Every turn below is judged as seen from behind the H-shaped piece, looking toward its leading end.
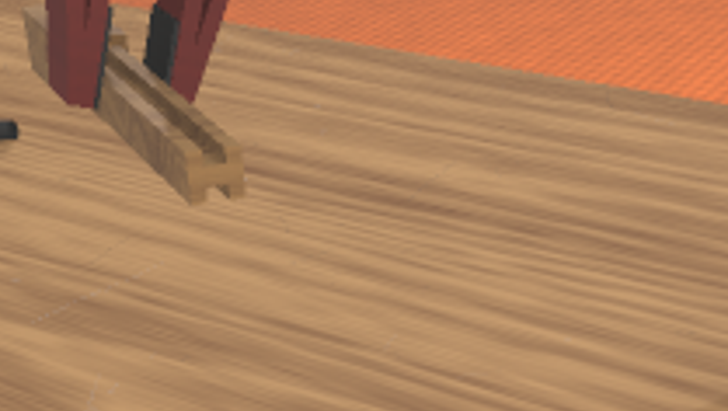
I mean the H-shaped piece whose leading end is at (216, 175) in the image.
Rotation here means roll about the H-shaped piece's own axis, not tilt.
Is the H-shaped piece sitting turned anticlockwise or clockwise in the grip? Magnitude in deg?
16° clockwise

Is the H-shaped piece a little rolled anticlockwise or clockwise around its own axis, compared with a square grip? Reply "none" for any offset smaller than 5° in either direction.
Clockwise

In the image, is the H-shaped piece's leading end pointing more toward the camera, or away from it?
Toward
